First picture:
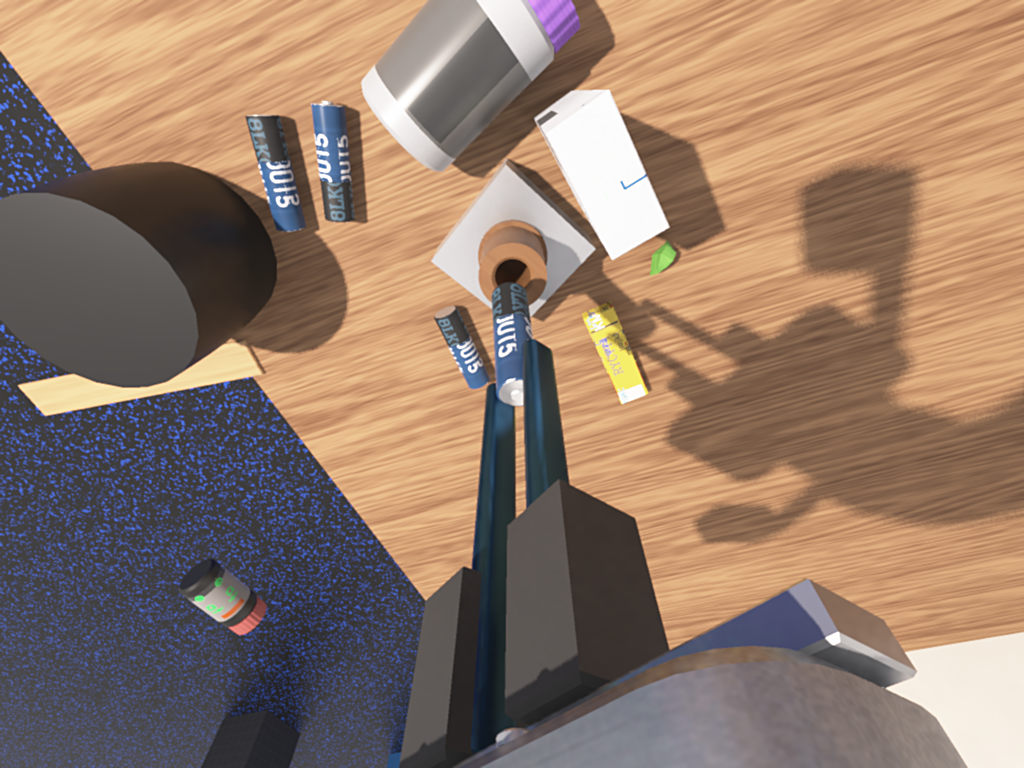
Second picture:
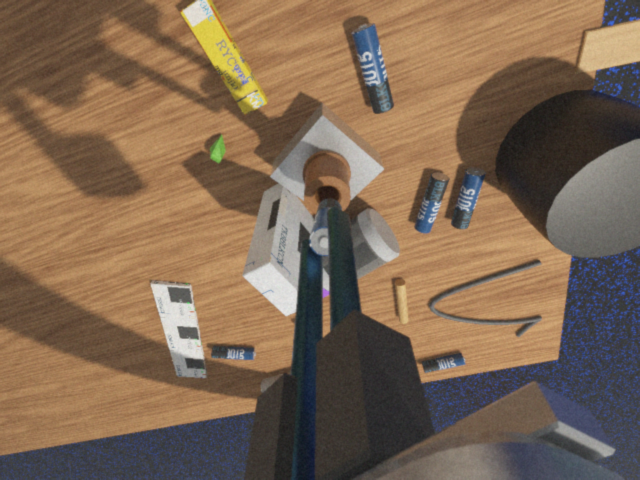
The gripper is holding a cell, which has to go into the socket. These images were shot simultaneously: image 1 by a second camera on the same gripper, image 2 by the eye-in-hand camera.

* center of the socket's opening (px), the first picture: (512, 277)
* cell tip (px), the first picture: (509, 296)
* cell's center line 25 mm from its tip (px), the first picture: (513, 340)
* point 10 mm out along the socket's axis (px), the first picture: (512, 286)
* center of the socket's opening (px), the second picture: (327, 197)
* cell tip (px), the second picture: (329, 210)
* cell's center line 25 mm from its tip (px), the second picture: (327, 223)
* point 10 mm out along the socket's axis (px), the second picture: (327, 206)
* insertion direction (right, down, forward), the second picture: [0.00, -0.63, 0.78]
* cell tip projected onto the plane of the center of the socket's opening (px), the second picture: (329, 194)
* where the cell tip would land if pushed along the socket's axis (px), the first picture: (509, 281)

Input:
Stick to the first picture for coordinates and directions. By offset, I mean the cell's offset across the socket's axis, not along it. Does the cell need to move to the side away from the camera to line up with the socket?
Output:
No

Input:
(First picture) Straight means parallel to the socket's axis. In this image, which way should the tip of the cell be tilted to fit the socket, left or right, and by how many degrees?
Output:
Right, 4 degrees

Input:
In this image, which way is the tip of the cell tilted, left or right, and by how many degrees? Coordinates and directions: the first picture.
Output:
Left, 4 degrees

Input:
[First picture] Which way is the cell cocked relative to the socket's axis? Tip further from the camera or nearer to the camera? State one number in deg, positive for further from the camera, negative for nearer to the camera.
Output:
-17

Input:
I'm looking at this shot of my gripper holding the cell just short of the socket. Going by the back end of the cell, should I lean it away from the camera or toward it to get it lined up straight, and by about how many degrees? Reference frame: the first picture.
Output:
Toward the camera, 17°
